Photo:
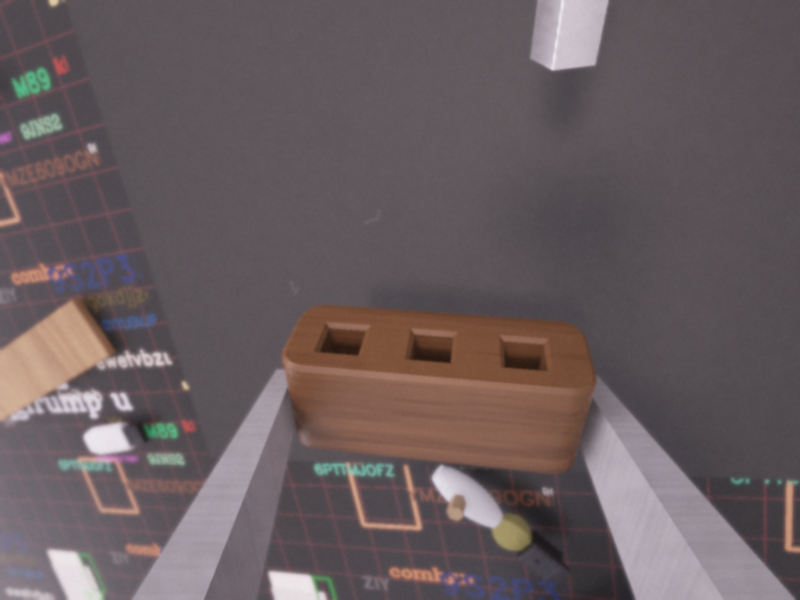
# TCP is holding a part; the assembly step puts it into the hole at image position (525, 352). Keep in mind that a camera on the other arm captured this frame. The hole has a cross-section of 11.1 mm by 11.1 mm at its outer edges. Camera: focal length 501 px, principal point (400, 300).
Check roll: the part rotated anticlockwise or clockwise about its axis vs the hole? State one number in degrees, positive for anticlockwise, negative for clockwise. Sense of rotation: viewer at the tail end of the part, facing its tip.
24
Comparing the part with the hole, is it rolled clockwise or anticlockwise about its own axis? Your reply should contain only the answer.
anticlockwise
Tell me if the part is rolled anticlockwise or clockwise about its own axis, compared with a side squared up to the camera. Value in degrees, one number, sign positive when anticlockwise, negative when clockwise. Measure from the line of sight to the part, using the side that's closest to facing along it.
33
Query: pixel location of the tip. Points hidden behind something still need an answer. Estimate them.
(562, 61)
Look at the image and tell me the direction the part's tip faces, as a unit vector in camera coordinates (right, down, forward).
[0.03, 0.77, 0.63]
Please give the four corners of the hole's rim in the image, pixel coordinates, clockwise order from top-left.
(503, 337), (544, 340), (548, 368), (505, 364)
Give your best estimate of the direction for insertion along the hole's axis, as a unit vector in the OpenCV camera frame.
[0.02, 0.82, 0.58]
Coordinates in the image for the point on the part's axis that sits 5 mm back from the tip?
(566, 34)
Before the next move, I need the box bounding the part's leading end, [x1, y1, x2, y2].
[528, 53, 597, 70]
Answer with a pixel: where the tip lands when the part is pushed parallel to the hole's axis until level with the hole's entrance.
(520, 327)
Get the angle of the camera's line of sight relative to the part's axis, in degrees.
76°
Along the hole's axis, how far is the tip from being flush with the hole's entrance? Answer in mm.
70 mm
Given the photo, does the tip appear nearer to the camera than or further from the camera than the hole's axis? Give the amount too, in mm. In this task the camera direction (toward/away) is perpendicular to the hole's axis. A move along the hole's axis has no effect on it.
further, 11 mm
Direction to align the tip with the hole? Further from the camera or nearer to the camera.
nearer
